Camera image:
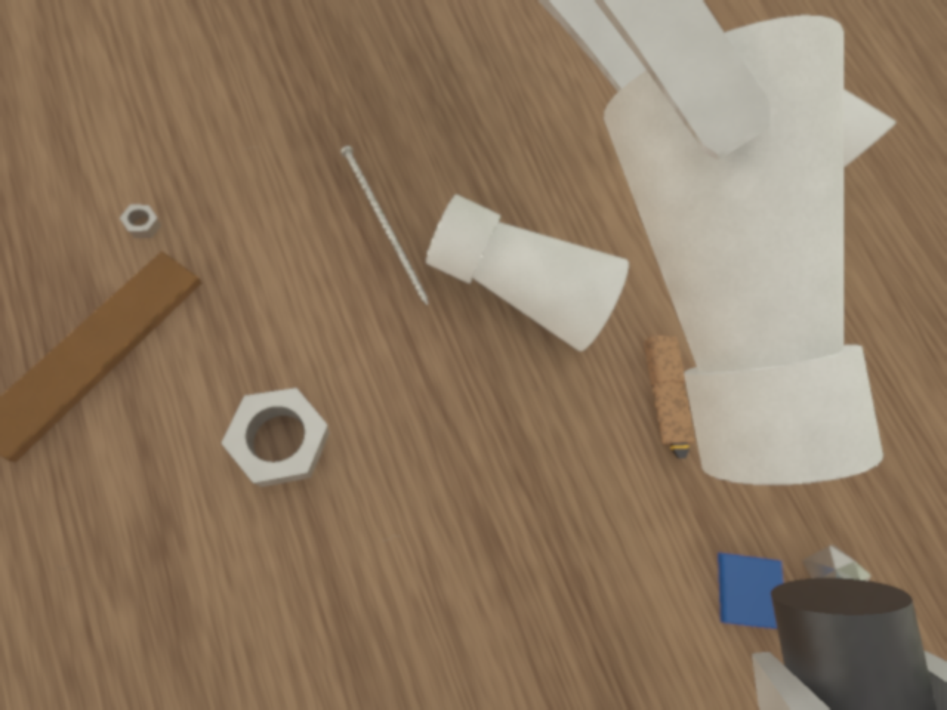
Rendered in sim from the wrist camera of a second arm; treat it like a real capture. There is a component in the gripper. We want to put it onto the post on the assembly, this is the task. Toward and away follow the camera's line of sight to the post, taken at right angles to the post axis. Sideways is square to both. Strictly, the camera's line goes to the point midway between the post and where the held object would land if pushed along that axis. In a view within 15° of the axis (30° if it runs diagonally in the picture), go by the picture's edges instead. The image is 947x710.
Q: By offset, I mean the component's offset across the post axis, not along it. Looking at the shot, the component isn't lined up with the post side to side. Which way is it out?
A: Left
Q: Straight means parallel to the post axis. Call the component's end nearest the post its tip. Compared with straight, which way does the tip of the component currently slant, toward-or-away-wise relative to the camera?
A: Away from the camera
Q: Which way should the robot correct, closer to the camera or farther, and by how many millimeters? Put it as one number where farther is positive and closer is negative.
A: +2.5 mm
